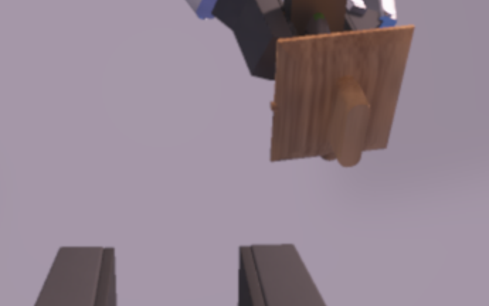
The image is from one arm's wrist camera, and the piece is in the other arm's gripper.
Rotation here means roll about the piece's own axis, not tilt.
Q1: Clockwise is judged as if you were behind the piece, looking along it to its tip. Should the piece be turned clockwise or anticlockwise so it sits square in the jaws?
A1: Anticlockwise
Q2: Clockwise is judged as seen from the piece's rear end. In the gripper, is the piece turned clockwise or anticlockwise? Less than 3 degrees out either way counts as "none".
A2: Clockwise
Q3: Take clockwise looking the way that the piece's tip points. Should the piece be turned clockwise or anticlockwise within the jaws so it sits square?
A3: Anticlockwise
